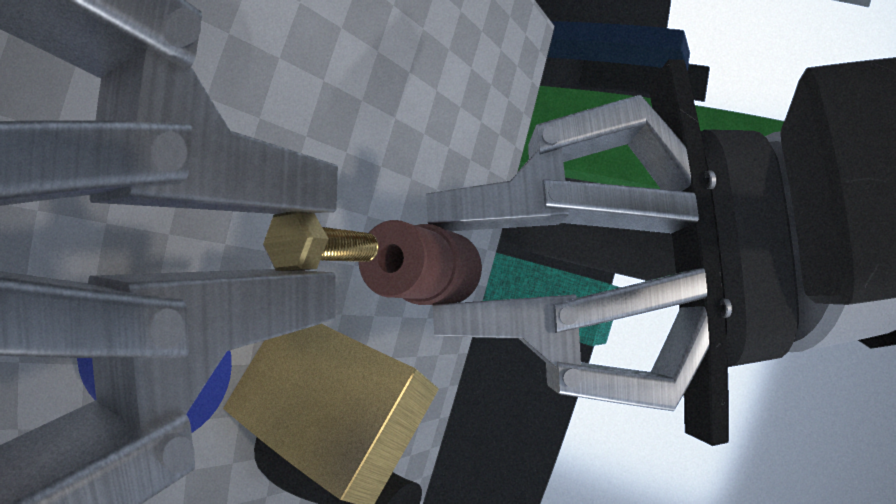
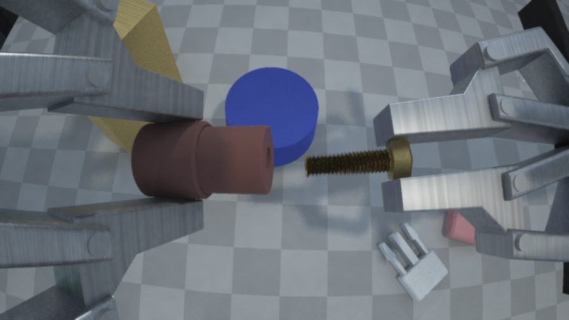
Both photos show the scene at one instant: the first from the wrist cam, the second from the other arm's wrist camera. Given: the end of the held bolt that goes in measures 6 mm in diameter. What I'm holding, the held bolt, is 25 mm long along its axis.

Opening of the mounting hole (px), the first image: (390, 258)
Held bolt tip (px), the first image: (366, 247)
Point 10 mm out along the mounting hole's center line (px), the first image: (366, 253)
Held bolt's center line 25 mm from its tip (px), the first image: (285, 241)
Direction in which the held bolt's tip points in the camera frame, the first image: [0.38, 0.03, 0.92]
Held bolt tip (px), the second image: (305, 166)
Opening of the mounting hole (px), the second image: (268, 159)
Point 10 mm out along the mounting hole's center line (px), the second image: (309, 159)
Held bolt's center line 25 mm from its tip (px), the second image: (406, 159)
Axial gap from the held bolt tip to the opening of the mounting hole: 9 mm
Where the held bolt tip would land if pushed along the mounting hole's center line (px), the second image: (269, 166)
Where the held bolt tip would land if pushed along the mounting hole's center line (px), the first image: (387, 251)
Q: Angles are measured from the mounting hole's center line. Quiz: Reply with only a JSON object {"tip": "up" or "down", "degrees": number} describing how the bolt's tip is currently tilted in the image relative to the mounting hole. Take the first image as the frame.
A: {"tip": "up", "degrees": 4}
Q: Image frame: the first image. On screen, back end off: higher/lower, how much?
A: Lower, 4°
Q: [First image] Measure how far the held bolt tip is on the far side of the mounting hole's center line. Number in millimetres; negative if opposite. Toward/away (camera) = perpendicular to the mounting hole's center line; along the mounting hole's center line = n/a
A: 1
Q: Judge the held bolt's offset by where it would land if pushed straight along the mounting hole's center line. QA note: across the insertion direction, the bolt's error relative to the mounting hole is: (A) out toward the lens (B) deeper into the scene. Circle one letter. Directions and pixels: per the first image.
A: B
